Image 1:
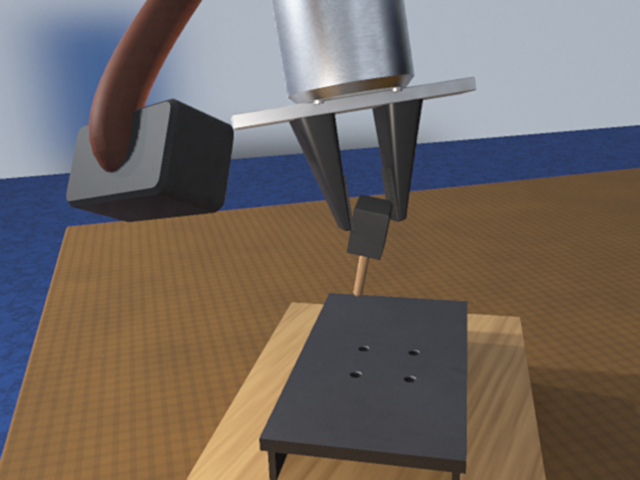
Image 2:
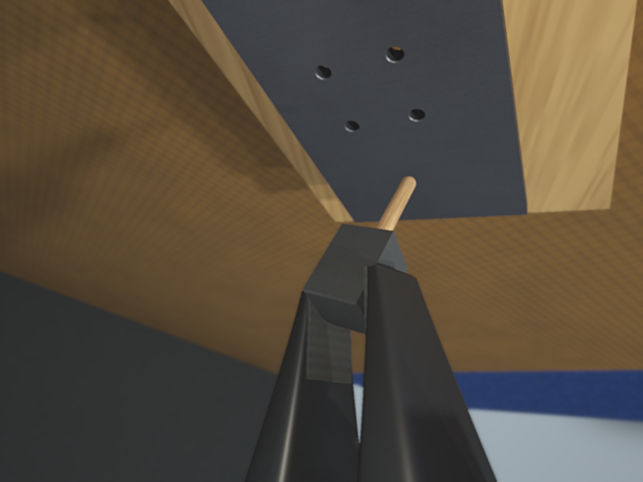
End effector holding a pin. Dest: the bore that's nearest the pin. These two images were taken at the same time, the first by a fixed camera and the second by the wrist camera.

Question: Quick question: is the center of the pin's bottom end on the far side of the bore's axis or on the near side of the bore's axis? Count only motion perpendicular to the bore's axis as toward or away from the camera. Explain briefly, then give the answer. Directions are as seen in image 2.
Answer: Image 2: tip at (410, 178), bore at (416, 115)
Image 1: tip at (357, 295), bore at (363, 348)
Let g be the gap along the axis, d the offset away from image 2's camera, and s the offset to the right in image 2
s ≈ 1.8 mm
In image 2 it looks 18.5 mm out along the axis: 0.7 g + 0.72 d - 0.01 s = 18.5
In image 1 it looks -2.7 mm across the axis (right is positive): 0.52 d - 0.85 s = -2.7
Solving: g = 28.8 mm, d = -2.2 mm
So: near side
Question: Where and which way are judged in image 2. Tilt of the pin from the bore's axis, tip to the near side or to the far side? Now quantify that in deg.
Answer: far side, 5°
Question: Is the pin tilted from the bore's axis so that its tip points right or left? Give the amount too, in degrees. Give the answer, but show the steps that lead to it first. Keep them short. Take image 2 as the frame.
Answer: Tip at (410, 178)
30 mm back along its center line: (370, 253)
If it were straight, that would be at (395, 265)
The difference has a component of 26.1 px left
At about 3.73 px/mm, that's 26.1 / 3.73 = 7.0 mm
Its tail end leans asin(7.0 / 30) = 13° that way, so its tip points right
So: right, 13°
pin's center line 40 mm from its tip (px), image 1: (370, 223)
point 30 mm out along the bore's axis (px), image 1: (363, 293)
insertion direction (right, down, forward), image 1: [0.03, 0.94, 0.33]
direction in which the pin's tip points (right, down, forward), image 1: [-0.12, 0.85, 0.51]
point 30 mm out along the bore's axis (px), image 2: (403, 184)
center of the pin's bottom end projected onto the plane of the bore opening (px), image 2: (423, 110)
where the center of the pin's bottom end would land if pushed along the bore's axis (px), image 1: (358, 349)
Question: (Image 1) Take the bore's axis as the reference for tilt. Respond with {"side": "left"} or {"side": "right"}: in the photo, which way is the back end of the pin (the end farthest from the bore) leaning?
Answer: {"side": "right"}
